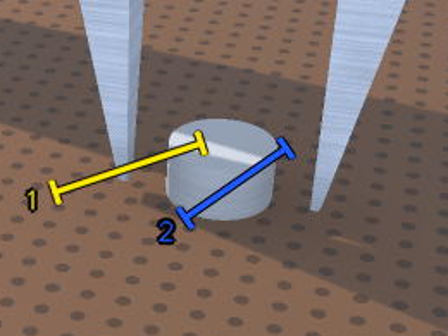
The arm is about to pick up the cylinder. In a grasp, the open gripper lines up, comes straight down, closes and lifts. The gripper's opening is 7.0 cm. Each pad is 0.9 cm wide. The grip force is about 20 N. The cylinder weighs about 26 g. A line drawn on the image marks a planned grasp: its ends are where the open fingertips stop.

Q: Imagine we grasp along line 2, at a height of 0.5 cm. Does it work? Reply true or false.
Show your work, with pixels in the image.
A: Open fingertips: [185, 218] and [286, 148]
Way in: clear.
The fingers overlap it by 1.7 cm from their tips.
Width at the pads: 4.0 cm
Once gripped, the pads press on it head-on.
Weight: about 26 g
Center of mass: [220, 168], 0.6 cm horizontally from the middle of where it's gripped
The pads can hold that.
Answer: true
